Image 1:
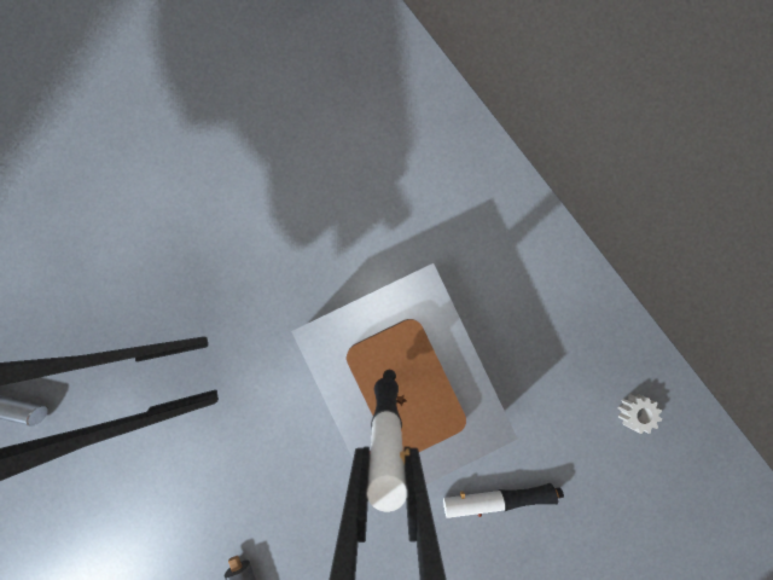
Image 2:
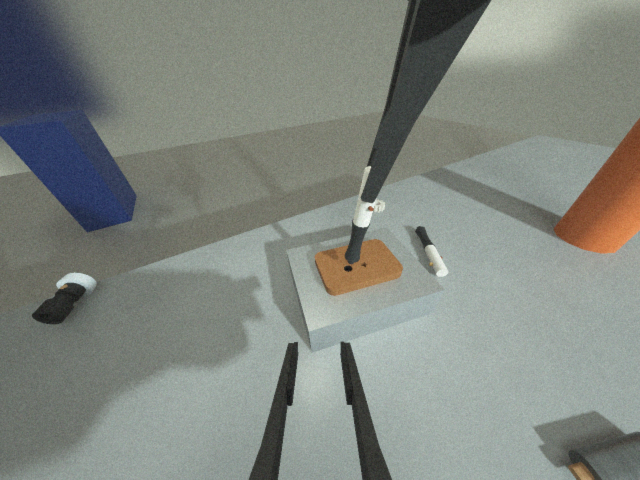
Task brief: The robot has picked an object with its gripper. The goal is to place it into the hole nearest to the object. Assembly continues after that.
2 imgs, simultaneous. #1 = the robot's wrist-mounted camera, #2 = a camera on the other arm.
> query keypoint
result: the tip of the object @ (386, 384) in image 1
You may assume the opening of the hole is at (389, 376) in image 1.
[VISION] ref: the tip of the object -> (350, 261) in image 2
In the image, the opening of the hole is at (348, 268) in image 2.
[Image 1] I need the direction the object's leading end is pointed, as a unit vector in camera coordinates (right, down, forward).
[-0.01, -0.12, 0.99]

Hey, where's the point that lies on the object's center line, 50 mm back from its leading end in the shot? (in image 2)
(363, 212)

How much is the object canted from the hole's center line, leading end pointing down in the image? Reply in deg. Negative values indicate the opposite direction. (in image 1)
-7

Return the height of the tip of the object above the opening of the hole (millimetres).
10.7 mm

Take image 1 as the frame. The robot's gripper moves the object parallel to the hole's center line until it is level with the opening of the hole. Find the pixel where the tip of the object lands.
(385, 379)

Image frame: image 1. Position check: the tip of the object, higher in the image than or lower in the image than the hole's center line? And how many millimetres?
Lower, 2.0 mm

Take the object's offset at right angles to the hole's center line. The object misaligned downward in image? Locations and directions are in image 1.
Yes

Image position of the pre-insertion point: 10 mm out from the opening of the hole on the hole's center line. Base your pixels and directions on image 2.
(348, 260)

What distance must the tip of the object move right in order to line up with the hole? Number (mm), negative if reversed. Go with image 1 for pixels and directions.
2.0

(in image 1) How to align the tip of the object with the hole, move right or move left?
Right

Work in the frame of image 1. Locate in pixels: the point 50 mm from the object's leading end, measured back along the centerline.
(386, 435)

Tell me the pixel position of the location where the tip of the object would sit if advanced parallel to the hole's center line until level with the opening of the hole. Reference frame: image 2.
(350, 270)
